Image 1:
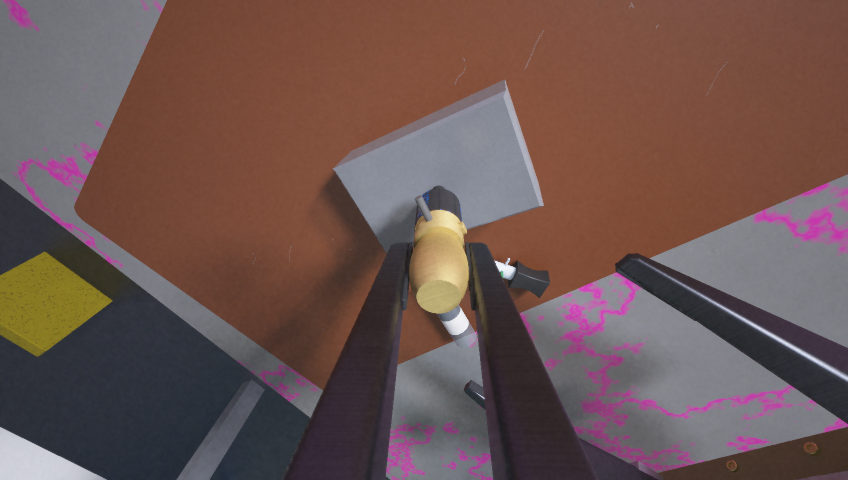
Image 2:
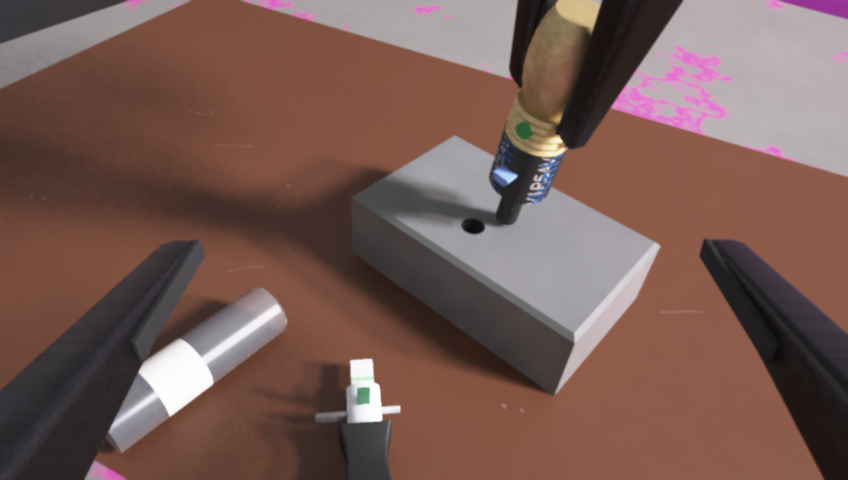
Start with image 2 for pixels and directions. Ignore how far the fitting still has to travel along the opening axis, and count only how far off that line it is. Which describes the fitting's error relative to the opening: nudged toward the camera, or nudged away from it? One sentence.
It's nudged away from the camera.

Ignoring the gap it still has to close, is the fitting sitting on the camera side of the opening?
No

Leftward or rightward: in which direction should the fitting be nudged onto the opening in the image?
Leftward

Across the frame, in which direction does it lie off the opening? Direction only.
right

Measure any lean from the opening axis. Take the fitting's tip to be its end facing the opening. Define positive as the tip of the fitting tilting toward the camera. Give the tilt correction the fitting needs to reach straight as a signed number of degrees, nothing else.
6

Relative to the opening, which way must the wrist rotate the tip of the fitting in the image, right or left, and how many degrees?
Right, 6 degrees

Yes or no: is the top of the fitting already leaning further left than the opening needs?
no
